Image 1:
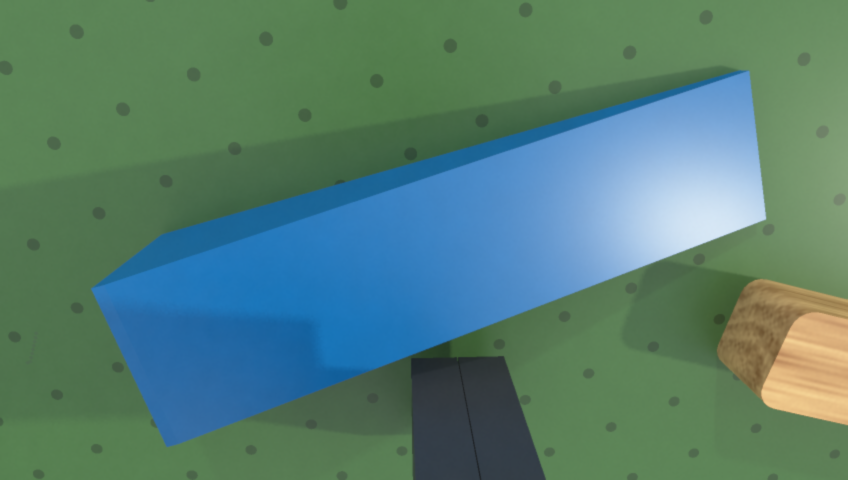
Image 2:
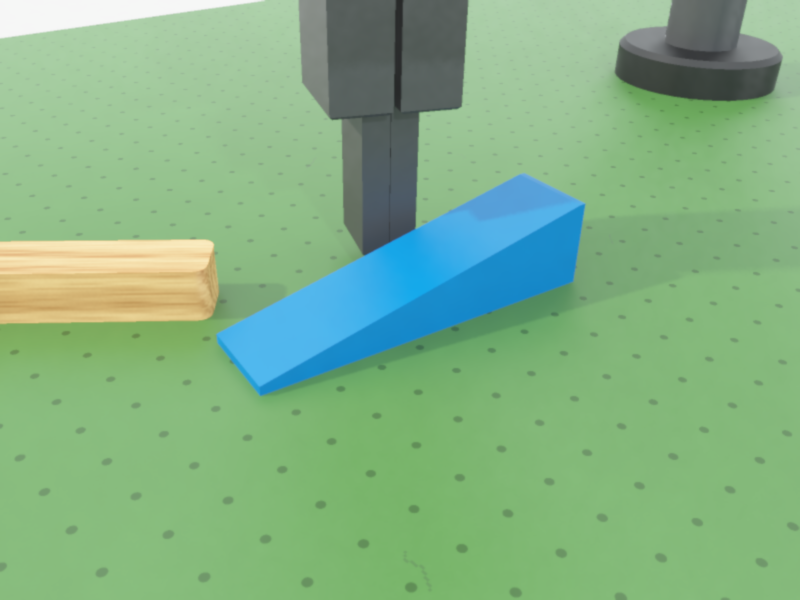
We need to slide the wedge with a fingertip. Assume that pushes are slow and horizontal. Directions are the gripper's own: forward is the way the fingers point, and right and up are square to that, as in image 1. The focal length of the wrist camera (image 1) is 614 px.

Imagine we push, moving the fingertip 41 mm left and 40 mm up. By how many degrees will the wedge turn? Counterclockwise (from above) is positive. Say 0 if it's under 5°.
-24
